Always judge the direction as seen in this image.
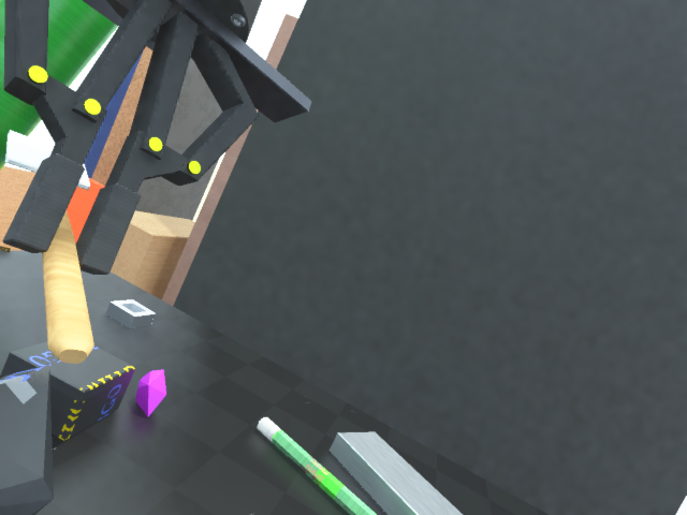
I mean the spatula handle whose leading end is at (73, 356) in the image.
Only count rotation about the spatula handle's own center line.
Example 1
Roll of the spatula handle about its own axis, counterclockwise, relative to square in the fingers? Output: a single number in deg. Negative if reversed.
7.5
